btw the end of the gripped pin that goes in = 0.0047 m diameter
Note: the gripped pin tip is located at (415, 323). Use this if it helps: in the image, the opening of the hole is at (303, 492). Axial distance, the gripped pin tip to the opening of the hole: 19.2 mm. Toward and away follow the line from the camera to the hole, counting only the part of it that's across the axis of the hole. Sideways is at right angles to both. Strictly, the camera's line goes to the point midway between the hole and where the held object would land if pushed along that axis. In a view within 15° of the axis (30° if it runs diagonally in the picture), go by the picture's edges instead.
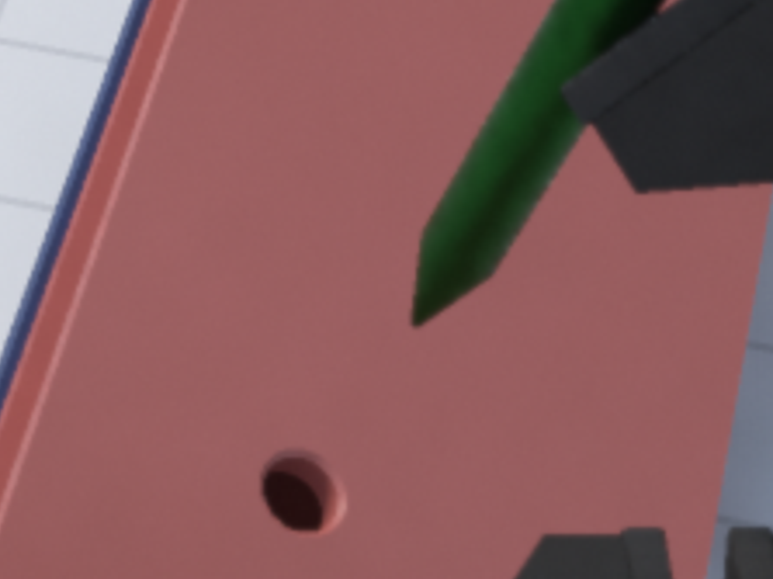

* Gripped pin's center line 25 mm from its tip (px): (594, 24)
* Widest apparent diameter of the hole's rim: 83 px
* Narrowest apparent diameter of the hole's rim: 68 px
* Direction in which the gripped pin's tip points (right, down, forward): [-0.31, 0.49, 0.82]
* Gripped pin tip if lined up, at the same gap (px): (440, 362)
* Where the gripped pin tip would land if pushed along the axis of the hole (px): (281, 457)
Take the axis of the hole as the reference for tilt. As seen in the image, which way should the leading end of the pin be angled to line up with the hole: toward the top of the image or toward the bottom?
top
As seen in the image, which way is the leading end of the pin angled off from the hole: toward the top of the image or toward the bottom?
bottom
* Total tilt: 9.6°
